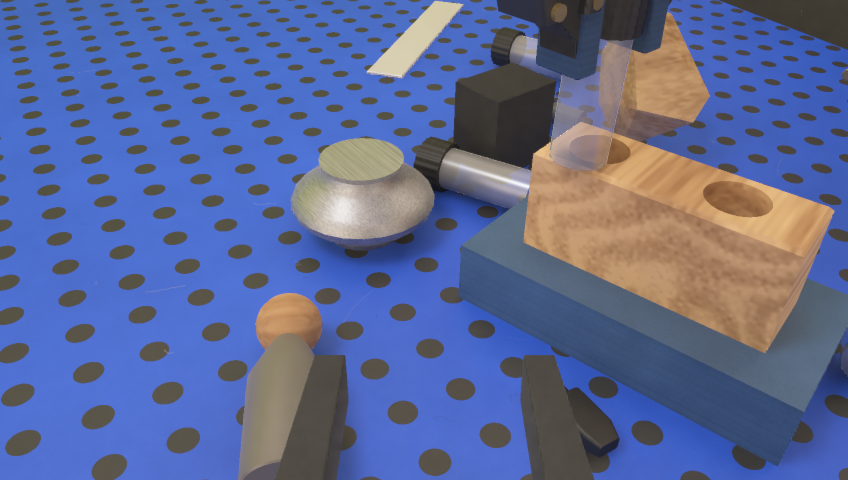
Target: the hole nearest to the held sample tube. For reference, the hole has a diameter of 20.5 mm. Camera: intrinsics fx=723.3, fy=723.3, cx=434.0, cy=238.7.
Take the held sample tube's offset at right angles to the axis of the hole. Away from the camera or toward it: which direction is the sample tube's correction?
Away from the camera.
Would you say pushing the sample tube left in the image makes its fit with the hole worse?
Yes
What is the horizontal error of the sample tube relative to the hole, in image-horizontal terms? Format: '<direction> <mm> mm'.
left 6.7 mm
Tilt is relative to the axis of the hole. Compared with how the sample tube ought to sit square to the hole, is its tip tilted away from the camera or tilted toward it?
Toward it
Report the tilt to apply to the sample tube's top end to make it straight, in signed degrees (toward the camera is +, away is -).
+4°
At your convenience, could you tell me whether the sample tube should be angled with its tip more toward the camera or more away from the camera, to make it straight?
Away
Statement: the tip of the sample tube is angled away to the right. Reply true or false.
false
